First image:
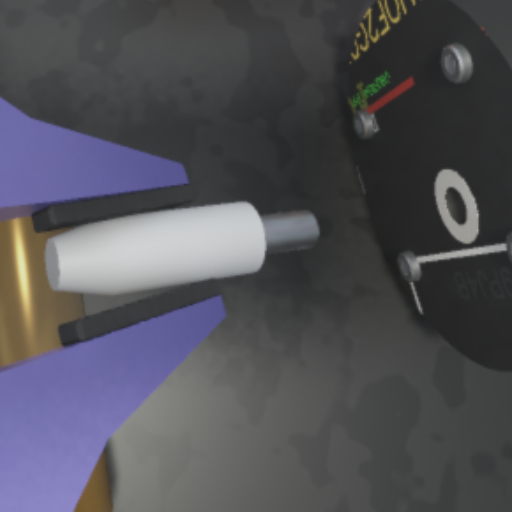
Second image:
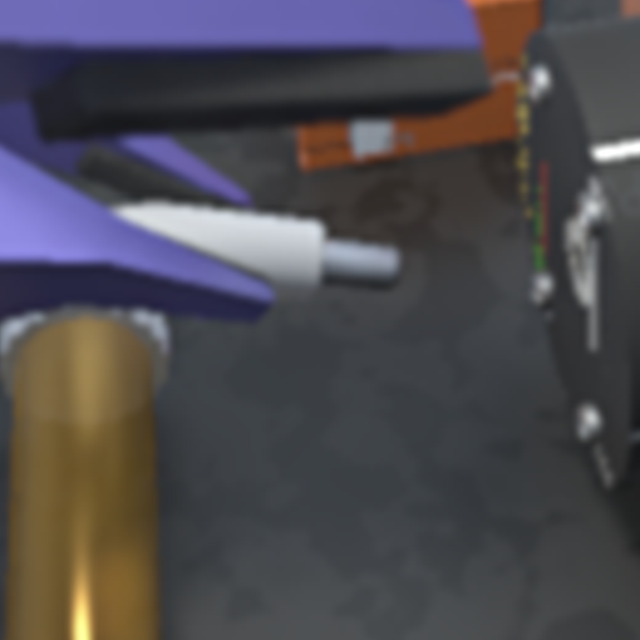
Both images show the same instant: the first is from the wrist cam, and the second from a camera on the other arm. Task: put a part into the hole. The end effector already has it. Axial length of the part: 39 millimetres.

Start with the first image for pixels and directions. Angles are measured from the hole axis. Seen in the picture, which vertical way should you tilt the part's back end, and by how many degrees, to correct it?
Down, 5.5°

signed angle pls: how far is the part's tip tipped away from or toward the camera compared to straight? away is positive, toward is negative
+16.6°

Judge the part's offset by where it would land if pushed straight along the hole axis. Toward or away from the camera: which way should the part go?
Away from the camera

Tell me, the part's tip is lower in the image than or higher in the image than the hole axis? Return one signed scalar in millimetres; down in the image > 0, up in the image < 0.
-2.3

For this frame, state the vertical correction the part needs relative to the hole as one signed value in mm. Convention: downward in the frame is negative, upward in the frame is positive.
-2.3 mm
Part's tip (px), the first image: [311, 228]
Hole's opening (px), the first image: [456, 205]
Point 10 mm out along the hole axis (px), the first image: [397, 221]
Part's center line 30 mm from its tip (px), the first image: [119, 254]
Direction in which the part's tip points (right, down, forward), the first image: [0.90, -0.03, 0.44]
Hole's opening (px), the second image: [579, 262]
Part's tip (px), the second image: [396, 270]
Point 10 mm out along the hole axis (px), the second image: [505, 274]
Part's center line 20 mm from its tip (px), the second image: [244, 253]
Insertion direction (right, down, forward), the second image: [0.97, -0.15, 0.20]
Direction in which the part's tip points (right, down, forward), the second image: [0.95, 0.14, 0.28]
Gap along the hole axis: 23.9 mm
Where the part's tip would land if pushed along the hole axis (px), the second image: [575, 240]
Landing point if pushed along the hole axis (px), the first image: [456, 189]
